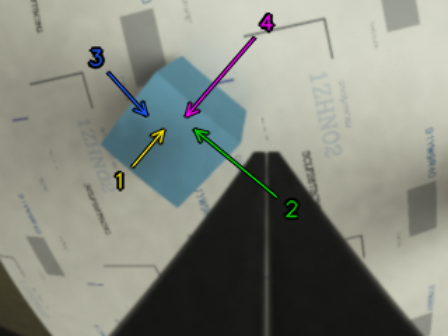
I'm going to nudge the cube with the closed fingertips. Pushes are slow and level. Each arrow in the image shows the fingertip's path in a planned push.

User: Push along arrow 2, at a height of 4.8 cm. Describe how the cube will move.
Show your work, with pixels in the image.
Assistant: The push goes from (276, 196) to (195, 130).
In the image, it goes mostly left.
The center of mass is at (178, 127). Projected to the push's height, it's at (171, 137).
The push's line passes above the center of mass.
Pushing left, above the center of mass, turns it counterclockwise.
Answer: It slides, and turns counterclockwise by about 30° (seen from above).
